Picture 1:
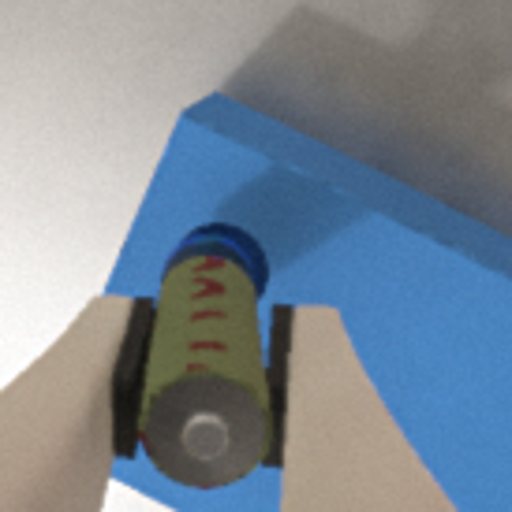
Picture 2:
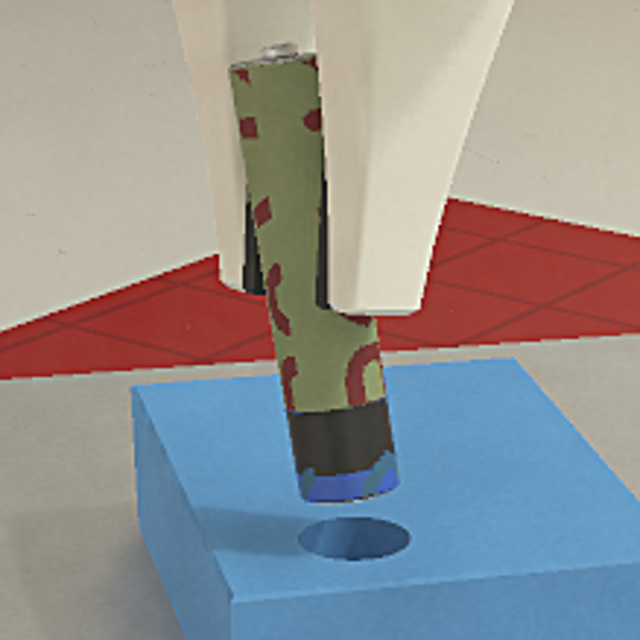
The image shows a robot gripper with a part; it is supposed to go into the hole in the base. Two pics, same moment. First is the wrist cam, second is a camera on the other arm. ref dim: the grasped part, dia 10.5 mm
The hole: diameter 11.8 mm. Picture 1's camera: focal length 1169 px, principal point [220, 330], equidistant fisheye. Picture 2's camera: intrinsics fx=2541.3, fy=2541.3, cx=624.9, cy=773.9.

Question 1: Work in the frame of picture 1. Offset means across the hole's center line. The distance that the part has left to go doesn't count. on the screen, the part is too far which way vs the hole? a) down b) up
b

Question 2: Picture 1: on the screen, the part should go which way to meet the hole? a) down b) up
a

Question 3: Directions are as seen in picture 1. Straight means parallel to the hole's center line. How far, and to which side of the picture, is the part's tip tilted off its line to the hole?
12.7° to the left
